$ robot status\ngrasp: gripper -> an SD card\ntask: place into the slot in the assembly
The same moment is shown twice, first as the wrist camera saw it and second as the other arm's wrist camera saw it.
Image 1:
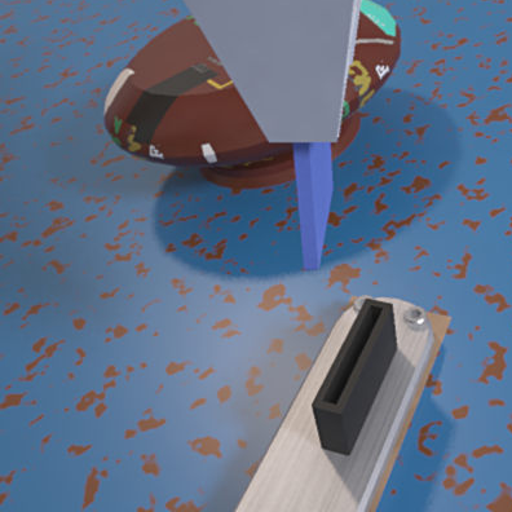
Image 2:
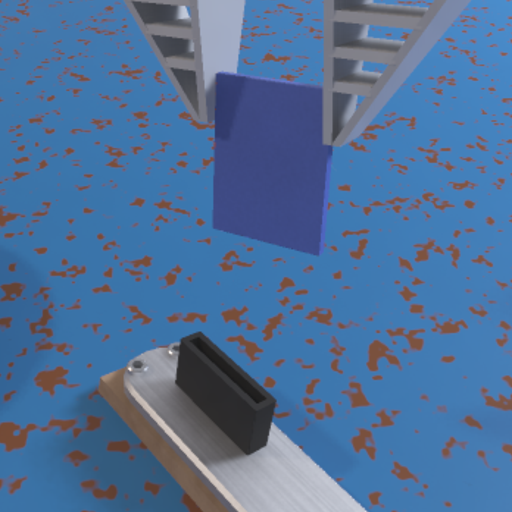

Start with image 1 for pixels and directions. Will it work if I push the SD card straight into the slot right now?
Not yet. Swing the SD card's rear end 4.9 deg left and 8.0 deg towards the camera, pivoting on its leading end. Roll it 19.0 deg clockwise, as seen from its rear end. Move the SD card 2.3 mm right and 4.3 mm away from the camera. Then guide it straight in.
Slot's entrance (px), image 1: [354, 351]
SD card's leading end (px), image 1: [319, 226]
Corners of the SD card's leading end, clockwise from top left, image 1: [321, 189], [333, 189], [318, 270], [304, 270]
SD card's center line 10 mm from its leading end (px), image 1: [315, 172]
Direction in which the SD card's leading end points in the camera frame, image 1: [0.00, 0.86, 0.52]
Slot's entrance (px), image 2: [226, 368]
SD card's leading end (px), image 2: [266, 240]
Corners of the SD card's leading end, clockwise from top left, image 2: [212, 228], [217, 225], [323, 253], [319, 256]
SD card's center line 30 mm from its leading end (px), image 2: [274, 90]
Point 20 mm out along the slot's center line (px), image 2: [238, 297]
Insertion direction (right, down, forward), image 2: [-0.14, 0.85, 0.50]
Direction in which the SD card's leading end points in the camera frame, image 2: [-0.04, 0.92, 0.39]
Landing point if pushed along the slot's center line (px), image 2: [240, 380]
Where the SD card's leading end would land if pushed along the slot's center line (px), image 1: [346, 371]
